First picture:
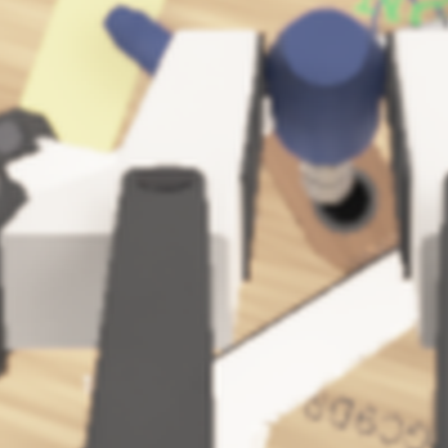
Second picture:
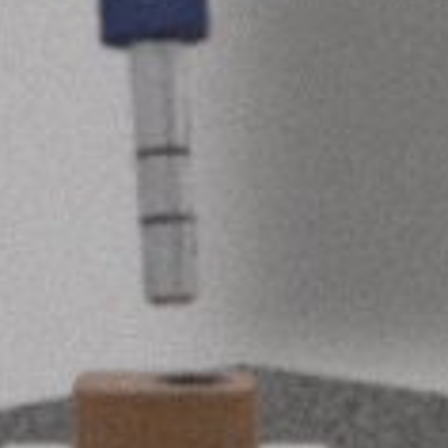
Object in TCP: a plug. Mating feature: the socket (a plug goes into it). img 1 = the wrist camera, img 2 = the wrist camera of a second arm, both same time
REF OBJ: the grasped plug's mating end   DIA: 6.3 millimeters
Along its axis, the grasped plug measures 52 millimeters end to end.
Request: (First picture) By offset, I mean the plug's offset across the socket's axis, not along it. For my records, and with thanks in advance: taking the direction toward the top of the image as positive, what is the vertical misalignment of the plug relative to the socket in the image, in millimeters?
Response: +1.7 mm
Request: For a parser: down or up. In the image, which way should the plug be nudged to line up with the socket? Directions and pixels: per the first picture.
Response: down
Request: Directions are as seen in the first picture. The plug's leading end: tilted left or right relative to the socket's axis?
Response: Left
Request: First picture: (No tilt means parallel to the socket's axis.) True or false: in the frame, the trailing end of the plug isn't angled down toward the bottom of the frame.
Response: True
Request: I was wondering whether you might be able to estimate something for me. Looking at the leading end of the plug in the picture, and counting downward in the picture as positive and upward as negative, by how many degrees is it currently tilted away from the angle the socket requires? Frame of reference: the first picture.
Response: +8°
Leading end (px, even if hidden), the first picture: [326, 179]
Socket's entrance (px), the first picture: [345, 199]
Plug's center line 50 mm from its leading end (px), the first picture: [325, 52]
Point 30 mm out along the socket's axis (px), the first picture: [320, 172]
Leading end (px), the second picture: [172, 305]
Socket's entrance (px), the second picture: [191, 380]
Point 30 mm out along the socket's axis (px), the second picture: [192, 114]
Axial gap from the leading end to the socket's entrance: 8.7 mm
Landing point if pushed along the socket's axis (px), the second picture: [172, 380]
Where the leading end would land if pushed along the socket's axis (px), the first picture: [333, 187]
